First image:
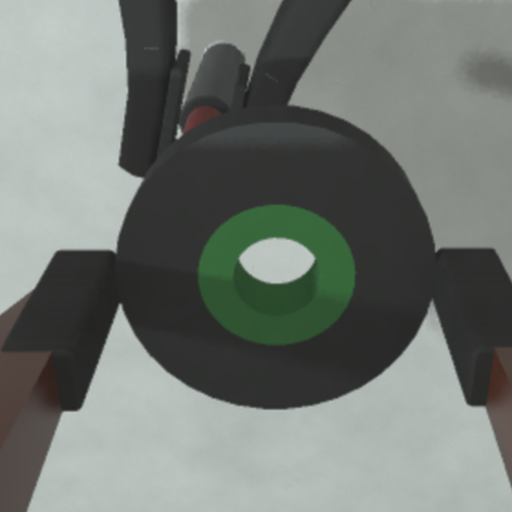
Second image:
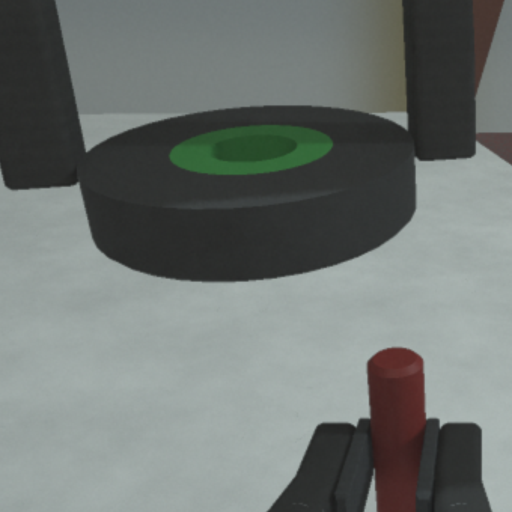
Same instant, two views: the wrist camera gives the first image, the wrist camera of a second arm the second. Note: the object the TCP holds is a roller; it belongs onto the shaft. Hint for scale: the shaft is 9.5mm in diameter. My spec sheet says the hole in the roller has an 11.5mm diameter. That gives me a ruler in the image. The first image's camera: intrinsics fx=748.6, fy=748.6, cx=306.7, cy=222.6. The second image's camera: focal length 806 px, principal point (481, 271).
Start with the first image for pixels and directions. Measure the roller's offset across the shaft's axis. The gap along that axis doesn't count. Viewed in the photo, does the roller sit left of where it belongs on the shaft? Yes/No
No
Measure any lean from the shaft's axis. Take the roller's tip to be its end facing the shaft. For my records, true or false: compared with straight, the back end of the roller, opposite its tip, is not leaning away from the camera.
True
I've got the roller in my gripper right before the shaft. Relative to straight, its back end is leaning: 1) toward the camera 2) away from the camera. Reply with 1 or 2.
1
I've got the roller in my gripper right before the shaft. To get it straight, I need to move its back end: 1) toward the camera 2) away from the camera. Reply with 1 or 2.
2
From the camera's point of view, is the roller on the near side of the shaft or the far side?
The near side.
